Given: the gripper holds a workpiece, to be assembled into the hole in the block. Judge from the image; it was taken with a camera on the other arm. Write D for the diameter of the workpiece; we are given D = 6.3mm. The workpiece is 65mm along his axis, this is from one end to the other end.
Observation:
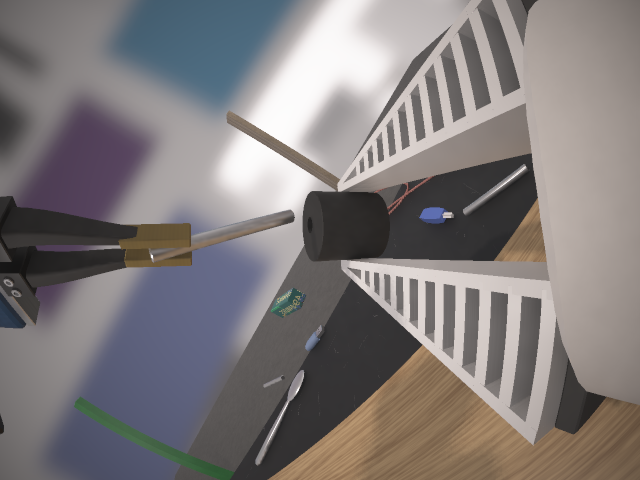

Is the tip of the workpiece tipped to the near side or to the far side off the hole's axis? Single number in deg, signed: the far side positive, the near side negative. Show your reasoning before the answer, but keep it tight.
If it were straight, the workpiece would be seen about 77° from end-on
It's seen about 59° from end-on
Its rear end leans 77 - 59 = 18° to the near side, so its tip points to the far side
Final answer: 18
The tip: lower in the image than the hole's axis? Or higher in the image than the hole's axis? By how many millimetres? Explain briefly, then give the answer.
Tip at (291,215), hole at (309,225)
Gap along the axis ≈ 9.5 mm
Pushed straight in, it lands at (311,215)
Its miss has a component of 9.6 px toward the top of the picture
Scale that way ≈ 2.11 px/mm
Offset = 9.6 / 2.11 = 4.5 mm
Final answer: Higher, 4.5 mm
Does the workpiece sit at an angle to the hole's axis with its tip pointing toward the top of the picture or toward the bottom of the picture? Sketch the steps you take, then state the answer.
Tip at (291,215)
50 mm back along its center line: (186,244)
If it were straight, that would be at (182,218)
The difference has a component of 25.1 px toward the bottom of the picture
At about 2.4 px/mm, that's 25.1 / 2.4 = 10.5 mm
Its rear end leans asin(10.5 / 50) = 12° that way, so its tip points toward the top of the picture
Final answer: Up
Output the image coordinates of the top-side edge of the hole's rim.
(309,216)
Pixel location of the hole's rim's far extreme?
(307,224)
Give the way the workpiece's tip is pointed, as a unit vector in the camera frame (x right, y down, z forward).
[0.79, -0.26, 0.56]
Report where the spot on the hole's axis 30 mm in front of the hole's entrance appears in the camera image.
(246,226)
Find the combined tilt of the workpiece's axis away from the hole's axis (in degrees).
22°
